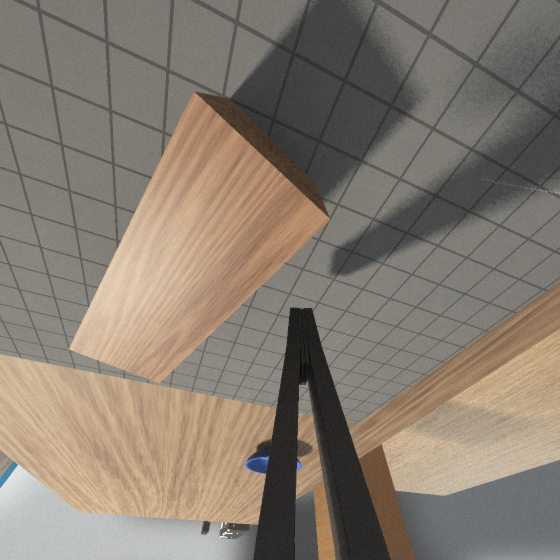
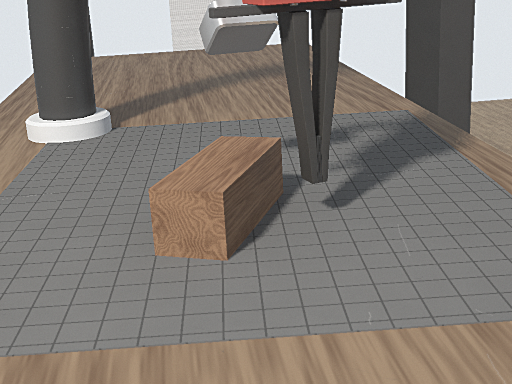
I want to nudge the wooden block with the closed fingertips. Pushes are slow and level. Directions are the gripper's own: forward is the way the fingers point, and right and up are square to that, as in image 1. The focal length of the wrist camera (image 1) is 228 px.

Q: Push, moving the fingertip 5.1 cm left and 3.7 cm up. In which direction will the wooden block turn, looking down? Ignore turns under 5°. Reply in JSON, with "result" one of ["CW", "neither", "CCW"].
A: {"result": "CCW"}

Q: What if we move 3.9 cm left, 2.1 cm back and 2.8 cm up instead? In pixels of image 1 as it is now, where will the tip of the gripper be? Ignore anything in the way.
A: (206, 307)
